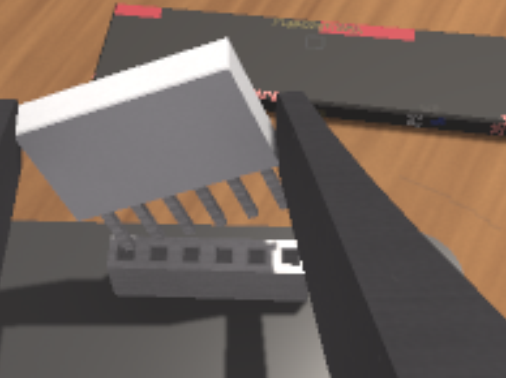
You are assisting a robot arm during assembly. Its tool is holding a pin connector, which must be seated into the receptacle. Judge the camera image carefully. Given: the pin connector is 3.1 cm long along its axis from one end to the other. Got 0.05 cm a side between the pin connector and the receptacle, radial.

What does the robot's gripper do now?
Swing the pin connector's tail end 18° to the right and 11° nearer to the camera, pivoting on its leading end. Twist it 6° clockwise, as seen from its tail end. Shift the pin connector 2.3 mm nearer to the camera. Then slide it straight in.
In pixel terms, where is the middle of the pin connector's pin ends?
[206, 226]
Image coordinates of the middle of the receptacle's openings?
[207, 254]
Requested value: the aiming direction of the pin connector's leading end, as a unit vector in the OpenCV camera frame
[0.42, 0.68, 0.60]
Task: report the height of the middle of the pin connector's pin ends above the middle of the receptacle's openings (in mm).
4.5
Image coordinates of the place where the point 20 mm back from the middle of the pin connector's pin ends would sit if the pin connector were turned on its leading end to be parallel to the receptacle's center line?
[197, 152]
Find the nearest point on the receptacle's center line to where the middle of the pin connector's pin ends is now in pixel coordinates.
[205, 239]
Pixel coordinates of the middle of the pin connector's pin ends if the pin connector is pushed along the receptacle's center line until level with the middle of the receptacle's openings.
[207, 240]
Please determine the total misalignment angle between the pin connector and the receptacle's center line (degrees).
21
